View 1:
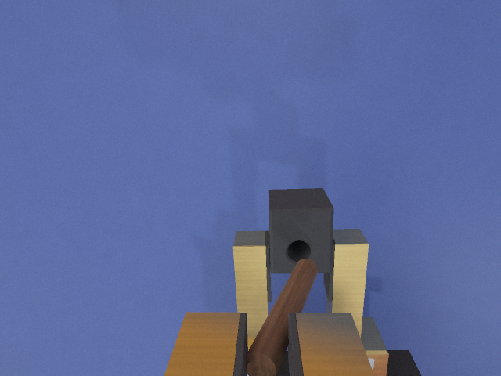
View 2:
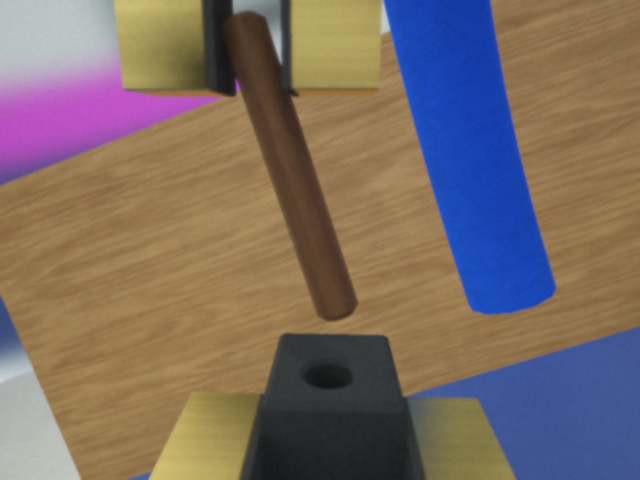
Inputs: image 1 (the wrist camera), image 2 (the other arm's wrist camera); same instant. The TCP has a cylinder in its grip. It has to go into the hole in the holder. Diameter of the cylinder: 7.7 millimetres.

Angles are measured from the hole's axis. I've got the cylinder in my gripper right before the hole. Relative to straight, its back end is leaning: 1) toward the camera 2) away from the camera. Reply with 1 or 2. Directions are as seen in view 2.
2

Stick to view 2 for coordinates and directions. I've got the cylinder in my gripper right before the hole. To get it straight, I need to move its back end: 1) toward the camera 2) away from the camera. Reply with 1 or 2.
1

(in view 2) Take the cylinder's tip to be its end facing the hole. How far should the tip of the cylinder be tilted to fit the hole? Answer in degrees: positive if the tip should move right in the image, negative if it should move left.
-18°

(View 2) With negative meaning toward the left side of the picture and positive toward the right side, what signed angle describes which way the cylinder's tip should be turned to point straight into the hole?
-18°

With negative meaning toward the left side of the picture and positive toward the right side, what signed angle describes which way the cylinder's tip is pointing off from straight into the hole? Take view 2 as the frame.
+18°

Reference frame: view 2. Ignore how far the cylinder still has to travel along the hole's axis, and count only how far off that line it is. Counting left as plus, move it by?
2 mm

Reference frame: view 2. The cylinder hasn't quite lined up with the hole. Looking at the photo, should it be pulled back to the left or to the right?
It should be pulled back to the left.

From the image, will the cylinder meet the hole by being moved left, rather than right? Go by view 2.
Yes
